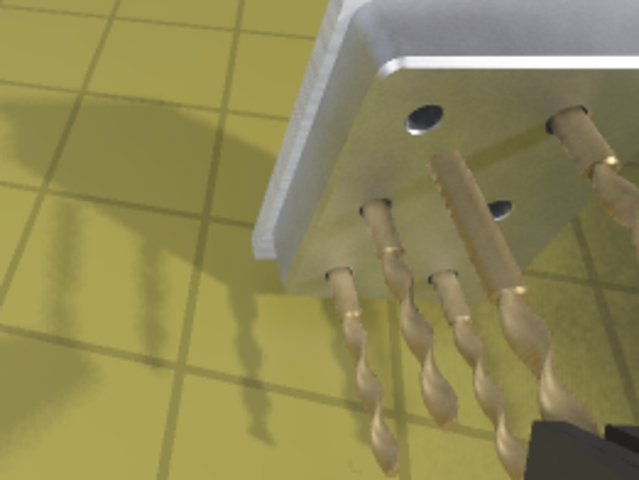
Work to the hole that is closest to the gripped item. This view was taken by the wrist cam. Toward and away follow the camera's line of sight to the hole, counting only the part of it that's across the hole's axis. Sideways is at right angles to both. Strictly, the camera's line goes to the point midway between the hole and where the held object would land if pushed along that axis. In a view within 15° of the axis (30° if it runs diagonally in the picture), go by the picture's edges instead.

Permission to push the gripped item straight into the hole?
Yes. It's lined up and straight, so guide it straight in.
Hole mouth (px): [424, 119]
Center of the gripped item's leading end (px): [443, 159]
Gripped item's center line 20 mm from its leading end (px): [483, 243]
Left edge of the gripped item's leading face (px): [430, 164]
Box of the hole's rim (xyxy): [406, 106, 443, 132]
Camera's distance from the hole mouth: 14.0 cm
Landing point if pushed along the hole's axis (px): [425, 119]
